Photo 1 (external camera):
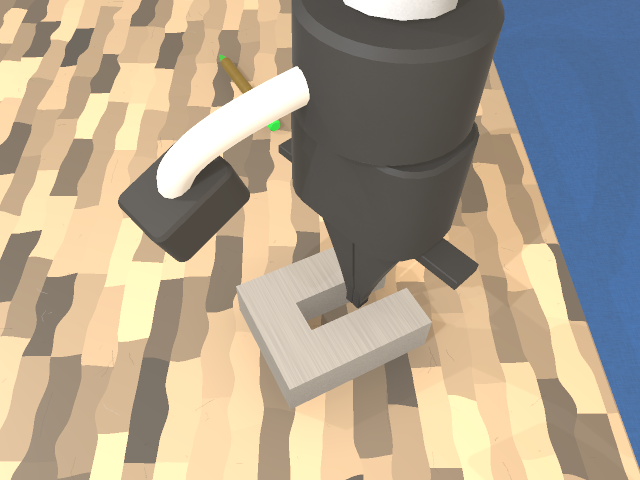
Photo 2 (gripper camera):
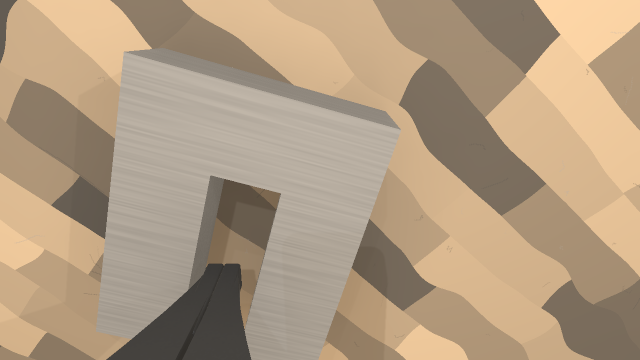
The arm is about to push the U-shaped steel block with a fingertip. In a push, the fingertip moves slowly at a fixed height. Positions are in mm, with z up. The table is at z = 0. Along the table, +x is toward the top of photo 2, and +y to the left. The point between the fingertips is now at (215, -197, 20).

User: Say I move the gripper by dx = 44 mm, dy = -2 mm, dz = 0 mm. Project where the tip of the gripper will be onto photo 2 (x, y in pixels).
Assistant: (219, 147)

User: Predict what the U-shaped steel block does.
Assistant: It slides along with almost no turn.

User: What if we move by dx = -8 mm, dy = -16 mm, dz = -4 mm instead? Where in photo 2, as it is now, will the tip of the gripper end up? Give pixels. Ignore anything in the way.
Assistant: (274, 287)

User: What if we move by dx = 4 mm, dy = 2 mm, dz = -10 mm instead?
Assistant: (224, 248)
